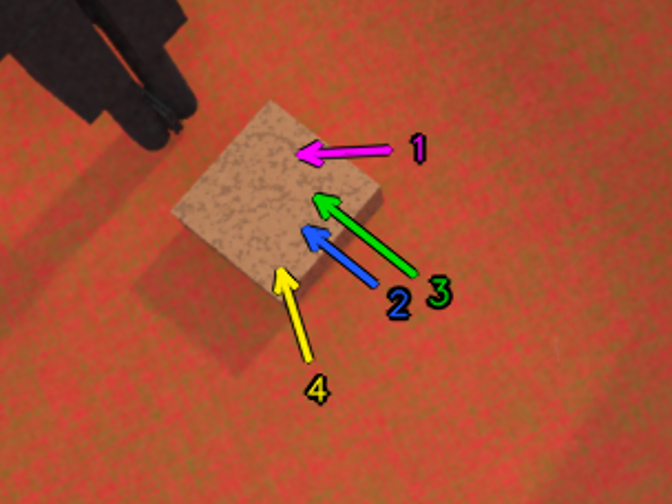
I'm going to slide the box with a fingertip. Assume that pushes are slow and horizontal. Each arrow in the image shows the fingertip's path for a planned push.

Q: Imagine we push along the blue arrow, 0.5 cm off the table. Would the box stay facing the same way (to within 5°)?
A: Yes
